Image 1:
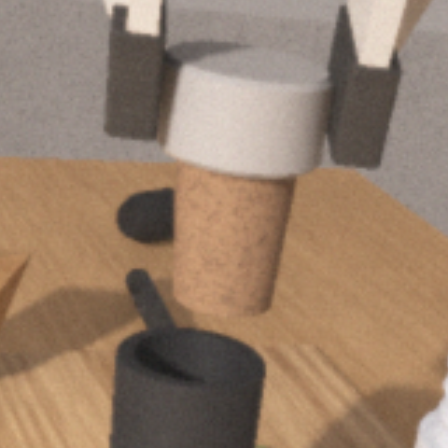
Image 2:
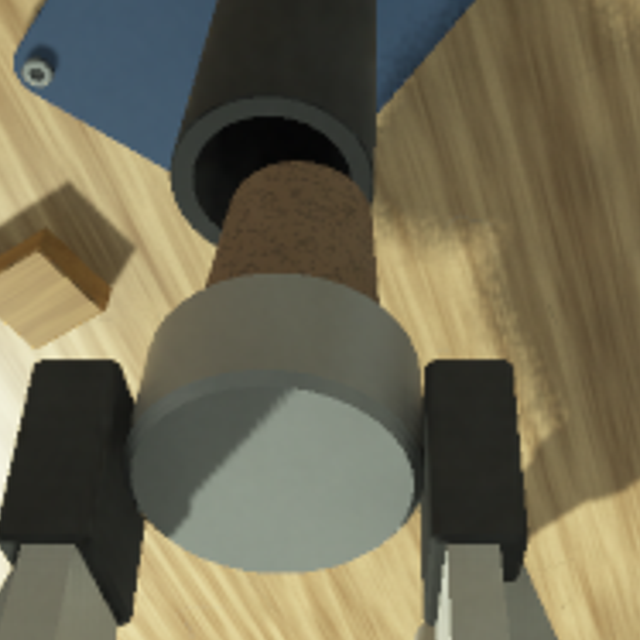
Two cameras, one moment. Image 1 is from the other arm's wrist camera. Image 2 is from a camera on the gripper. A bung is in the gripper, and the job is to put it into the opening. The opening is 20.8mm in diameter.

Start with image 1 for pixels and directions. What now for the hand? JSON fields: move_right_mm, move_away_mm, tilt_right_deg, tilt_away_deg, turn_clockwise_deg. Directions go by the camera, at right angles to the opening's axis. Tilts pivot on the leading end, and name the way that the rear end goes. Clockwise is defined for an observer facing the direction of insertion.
{"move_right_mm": -4.2, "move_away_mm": -2.4, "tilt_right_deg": 0, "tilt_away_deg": 1, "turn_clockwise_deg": 0}
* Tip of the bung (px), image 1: (222, 297)
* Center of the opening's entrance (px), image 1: (192, 356)
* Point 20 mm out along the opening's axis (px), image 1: (203, 248)
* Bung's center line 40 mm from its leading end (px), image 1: (248, 64)
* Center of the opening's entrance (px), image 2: (272, 184)
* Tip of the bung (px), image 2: (300, 221)
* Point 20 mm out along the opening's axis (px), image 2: (258, 281)
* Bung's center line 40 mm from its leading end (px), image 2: (273, 483)
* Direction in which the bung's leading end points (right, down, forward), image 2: [0.00, -0.58, 0.82]
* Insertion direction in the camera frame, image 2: [0.00, -0.56, 0.83]
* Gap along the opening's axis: 11 mm
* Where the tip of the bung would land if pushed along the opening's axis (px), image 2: (305, 171)
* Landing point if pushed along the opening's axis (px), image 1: (216, 353)
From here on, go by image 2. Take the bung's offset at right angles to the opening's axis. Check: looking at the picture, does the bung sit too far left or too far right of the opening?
Too far right
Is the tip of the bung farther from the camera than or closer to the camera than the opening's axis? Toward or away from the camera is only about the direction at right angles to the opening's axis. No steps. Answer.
Closer
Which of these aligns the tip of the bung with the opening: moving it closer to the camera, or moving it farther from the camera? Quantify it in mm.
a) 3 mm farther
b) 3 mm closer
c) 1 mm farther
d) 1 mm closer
a
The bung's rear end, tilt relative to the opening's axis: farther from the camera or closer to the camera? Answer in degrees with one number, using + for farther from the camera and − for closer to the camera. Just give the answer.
1
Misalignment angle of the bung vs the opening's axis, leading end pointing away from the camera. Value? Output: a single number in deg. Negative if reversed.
-1
